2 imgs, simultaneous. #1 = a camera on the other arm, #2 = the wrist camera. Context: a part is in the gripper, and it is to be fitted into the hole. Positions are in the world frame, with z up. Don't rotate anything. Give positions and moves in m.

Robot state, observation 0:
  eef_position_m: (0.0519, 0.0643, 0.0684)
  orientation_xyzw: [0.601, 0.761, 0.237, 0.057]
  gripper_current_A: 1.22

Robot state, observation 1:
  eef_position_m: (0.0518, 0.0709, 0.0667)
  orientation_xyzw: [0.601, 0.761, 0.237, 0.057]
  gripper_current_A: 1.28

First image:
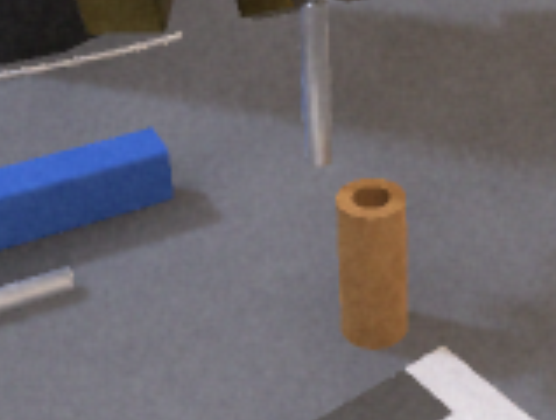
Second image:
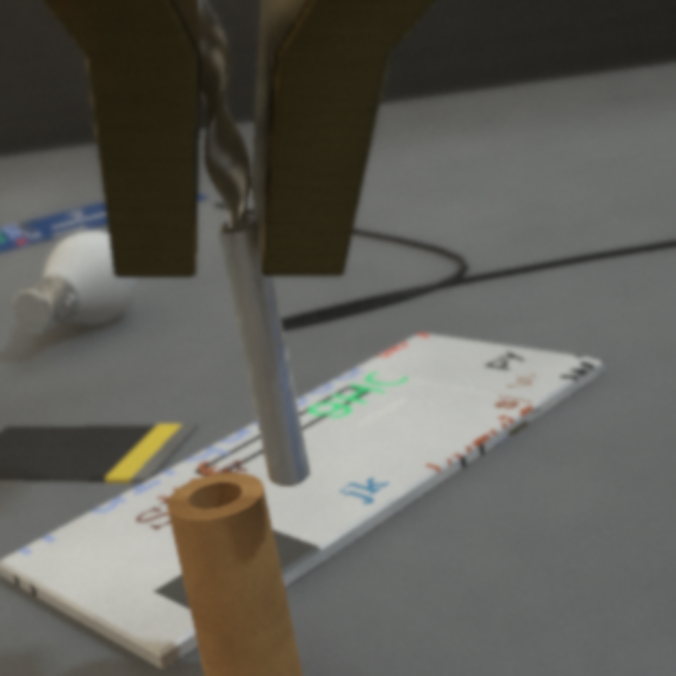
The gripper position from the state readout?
(0.0518, 0.0709, 0.0667)
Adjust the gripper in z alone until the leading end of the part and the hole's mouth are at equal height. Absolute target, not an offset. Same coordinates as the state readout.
(0.0518, 0.0709, 0.0631)
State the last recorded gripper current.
1.28 A
